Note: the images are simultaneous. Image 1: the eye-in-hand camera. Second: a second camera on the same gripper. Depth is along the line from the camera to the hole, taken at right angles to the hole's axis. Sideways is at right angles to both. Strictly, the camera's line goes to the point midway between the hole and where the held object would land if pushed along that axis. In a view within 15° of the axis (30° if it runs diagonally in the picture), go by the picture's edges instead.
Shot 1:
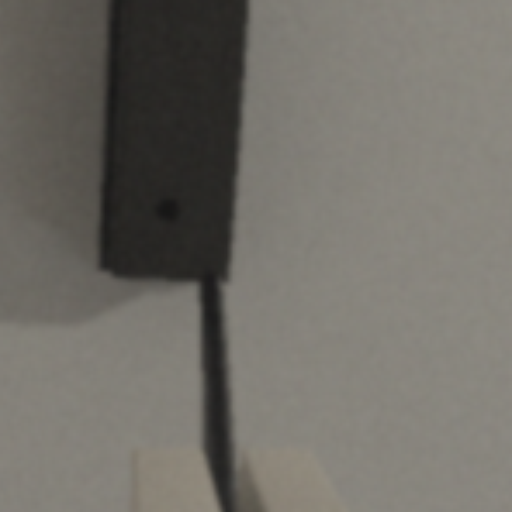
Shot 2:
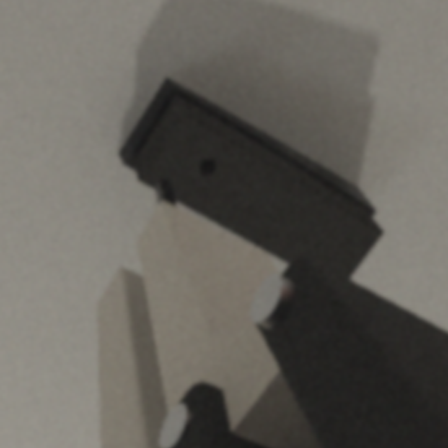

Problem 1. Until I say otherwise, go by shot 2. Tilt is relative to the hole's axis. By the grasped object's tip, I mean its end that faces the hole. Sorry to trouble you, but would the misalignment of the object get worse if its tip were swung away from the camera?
Yes

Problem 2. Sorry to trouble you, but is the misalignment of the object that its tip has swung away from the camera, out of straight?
Yes

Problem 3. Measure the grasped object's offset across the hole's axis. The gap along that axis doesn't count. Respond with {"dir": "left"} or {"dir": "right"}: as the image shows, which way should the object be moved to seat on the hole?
{"dir": "right"}

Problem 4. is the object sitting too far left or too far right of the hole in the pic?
too far left
